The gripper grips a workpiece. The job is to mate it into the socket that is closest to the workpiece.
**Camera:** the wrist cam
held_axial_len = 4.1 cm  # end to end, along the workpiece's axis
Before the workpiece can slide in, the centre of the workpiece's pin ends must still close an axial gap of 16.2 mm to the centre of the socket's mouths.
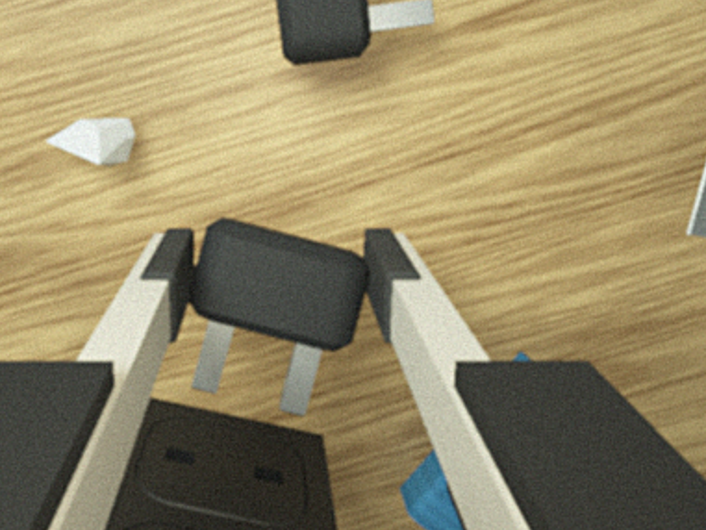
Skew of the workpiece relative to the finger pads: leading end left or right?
left
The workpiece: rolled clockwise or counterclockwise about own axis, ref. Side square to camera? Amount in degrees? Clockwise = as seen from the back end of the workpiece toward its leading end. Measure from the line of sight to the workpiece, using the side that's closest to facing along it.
counterclockwise, 6 degrees
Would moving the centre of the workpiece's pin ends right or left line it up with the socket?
left
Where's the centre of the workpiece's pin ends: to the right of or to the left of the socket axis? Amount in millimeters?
right, 2 mm
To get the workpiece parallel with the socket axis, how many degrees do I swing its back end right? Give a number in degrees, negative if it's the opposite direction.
-1
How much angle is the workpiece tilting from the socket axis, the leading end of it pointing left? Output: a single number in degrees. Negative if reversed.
1
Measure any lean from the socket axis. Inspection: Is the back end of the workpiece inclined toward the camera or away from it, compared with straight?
The back end is inclined 9° away from the camera.
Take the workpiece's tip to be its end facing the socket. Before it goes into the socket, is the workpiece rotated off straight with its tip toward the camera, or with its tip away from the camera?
It's rotated with its tip toward the camera.
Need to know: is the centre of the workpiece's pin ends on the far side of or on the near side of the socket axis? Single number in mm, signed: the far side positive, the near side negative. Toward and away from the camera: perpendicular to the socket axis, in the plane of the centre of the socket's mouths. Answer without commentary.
3
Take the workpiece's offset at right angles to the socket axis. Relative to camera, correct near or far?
Near
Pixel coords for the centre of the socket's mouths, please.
x=224, y=465
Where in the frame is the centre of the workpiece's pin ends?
x=247, y=400
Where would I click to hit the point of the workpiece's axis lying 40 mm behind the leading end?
x=289, y=241
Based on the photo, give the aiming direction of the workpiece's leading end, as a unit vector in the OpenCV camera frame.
[-0.26, 0.97, -0.04]
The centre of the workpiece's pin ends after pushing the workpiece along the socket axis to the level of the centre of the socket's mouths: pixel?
x=233, y=460
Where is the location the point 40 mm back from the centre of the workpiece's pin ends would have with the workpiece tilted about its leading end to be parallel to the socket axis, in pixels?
x=285, y=244
